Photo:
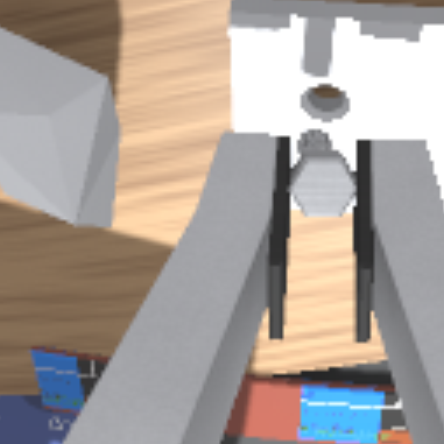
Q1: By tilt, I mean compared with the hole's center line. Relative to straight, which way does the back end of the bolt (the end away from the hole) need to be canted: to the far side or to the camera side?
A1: Far side

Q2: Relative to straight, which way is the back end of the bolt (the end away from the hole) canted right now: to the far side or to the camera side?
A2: Camera side

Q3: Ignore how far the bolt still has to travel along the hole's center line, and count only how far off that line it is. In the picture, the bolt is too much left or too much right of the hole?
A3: Too much left

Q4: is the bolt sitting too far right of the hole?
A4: no

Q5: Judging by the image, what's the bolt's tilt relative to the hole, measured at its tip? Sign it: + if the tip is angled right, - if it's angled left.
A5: -5°

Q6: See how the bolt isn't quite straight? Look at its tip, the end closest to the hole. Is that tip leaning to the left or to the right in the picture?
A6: Left

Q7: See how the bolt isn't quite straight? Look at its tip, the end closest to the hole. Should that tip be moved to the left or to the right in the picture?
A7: Right
